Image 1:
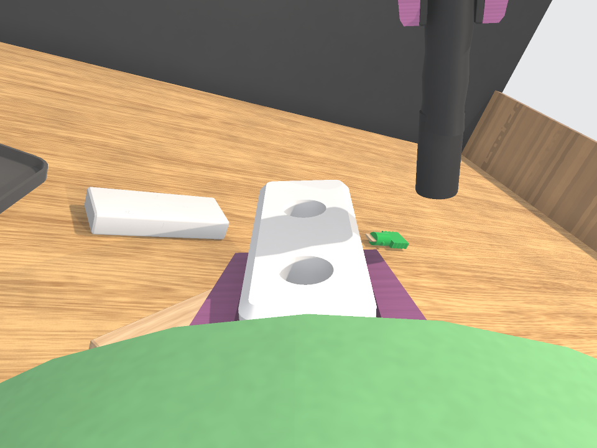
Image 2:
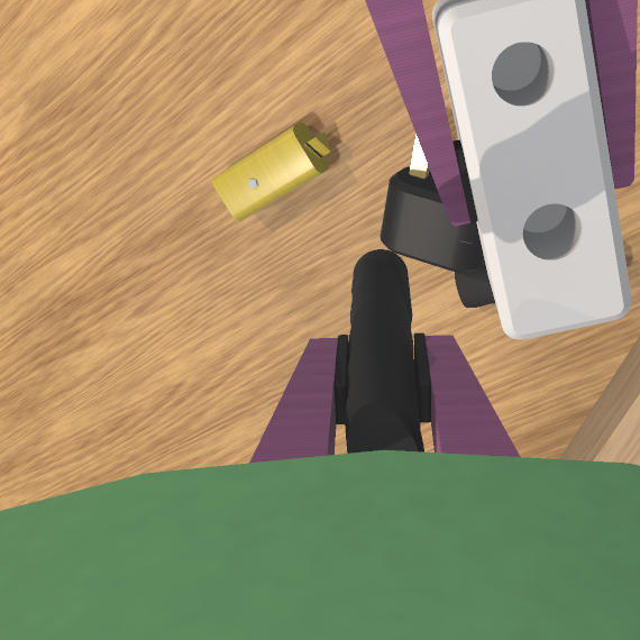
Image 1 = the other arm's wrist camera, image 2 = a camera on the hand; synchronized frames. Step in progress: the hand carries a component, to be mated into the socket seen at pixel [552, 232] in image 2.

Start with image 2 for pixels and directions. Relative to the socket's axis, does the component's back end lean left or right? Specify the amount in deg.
Right, 1°
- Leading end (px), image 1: (436, 191)
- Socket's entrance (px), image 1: (304, 208)
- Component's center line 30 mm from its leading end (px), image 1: (445, 57)
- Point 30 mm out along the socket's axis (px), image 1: (301, 79)
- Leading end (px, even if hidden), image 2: (380, 274)
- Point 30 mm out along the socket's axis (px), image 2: (586, 296)
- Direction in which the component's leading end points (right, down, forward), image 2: [0.01, -0.37, 0.93]
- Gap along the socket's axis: 3.7 mm
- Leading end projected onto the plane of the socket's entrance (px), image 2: (380, 267)
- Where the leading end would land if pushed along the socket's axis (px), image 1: (434, 206)
